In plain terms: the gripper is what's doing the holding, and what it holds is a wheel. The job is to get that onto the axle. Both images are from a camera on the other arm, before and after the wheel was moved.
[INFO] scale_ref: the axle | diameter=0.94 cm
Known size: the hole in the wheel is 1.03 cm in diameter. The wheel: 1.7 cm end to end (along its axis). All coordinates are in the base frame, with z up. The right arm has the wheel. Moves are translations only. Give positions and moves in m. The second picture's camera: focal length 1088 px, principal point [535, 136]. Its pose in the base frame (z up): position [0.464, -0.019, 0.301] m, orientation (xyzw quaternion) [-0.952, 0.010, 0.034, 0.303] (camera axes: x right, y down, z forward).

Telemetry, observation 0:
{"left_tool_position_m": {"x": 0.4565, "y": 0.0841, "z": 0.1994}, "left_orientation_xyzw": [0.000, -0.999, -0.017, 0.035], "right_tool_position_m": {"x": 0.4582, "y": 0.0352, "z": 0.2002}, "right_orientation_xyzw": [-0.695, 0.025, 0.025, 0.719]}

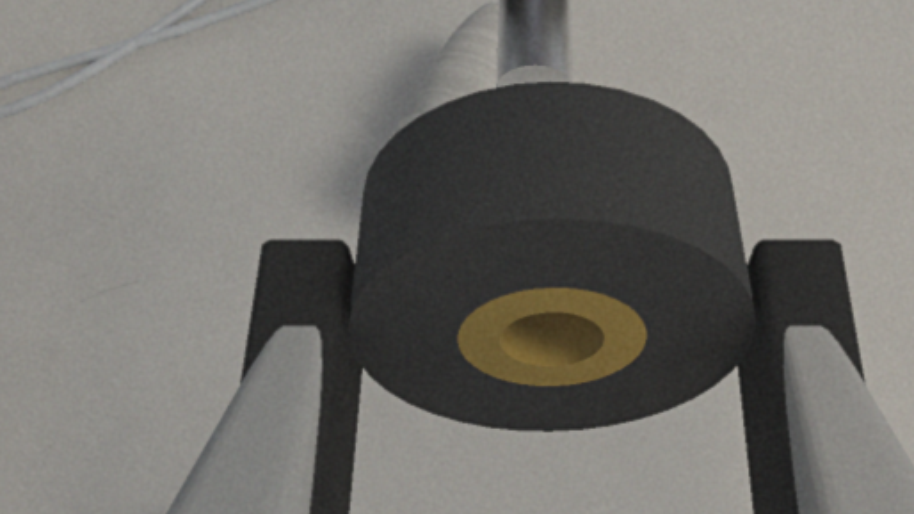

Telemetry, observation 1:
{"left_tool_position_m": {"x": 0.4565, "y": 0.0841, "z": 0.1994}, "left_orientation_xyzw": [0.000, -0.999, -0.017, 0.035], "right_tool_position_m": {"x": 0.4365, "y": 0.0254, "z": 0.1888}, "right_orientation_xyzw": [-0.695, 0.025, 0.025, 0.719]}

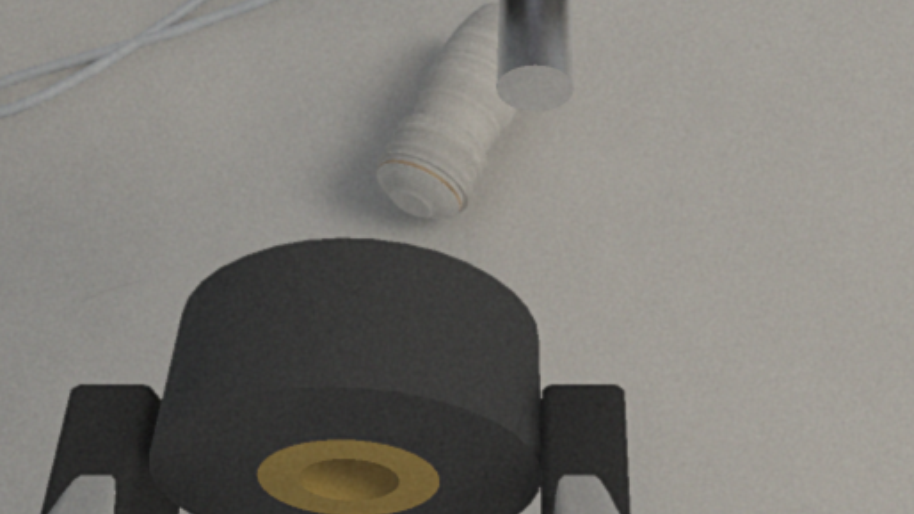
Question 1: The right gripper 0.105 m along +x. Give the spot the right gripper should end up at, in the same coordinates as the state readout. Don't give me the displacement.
{"x": 0.5415, "y": 0.0254, "z": 0.1888}
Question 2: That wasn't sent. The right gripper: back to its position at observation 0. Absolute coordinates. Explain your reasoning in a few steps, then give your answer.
Now at {"x": 0.4365, "y": 0.0254, "z": 0.1888}
Move by {"x": 0.0217, "y": 0.0098, "z": 0.0114}
x: 0.4365 + 0.0217 = 0.4582
y: 0.0254 + 0.0098 = 0.0352
z: 0.1888 + 0.0114 = 0.2002
So: {"x": 0.4582, "y": 0.0352, "z": 0.2002}
